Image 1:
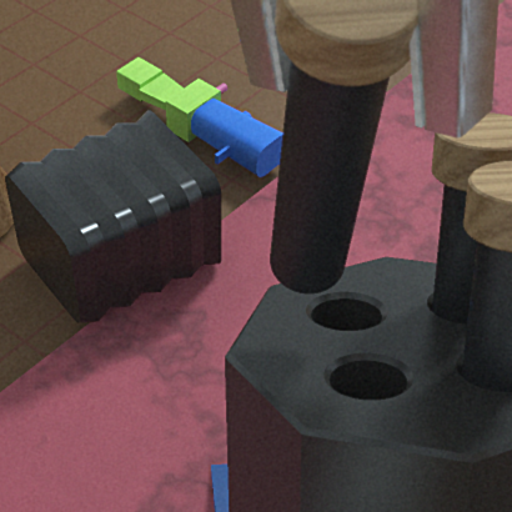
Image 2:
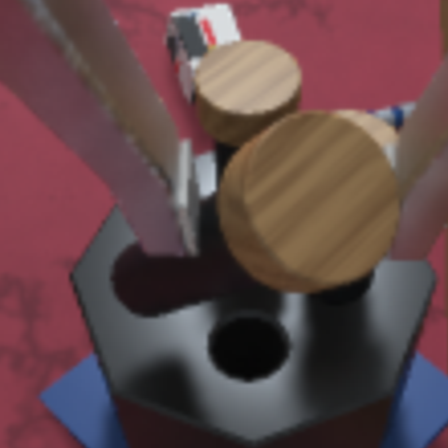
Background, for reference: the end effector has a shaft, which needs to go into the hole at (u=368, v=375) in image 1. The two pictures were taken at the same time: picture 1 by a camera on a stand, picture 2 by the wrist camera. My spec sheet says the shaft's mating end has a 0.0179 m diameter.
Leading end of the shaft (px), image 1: (307, 260)
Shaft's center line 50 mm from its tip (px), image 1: (329, 130)
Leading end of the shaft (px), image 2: (149, 279)
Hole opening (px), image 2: (248, 345)
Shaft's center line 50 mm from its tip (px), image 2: (226, 243)
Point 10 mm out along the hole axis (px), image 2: (248, 324)
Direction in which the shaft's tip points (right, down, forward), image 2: [-0.42, 0.06, 0.90]
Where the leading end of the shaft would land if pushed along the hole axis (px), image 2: (158, 324)
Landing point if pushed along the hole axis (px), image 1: (305, 335)

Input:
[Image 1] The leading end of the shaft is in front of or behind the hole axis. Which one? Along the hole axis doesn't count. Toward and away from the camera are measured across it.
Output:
Behind

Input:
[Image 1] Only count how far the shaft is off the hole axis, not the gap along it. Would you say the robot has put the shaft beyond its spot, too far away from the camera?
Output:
Yes

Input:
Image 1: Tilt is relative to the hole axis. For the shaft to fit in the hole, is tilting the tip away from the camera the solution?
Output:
No

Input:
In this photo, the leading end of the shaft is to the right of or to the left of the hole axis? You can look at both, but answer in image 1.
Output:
Left

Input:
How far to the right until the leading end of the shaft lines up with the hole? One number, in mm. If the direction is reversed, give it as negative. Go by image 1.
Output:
15.3

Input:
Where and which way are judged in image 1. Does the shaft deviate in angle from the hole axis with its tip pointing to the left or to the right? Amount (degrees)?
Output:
Left, 5°

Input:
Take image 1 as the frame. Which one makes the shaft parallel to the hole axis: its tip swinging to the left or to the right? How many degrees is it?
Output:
Right, 5°

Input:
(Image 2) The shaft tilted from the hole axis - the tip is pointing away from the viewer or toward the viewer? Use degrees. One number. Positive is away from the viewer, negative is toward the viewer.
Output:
29
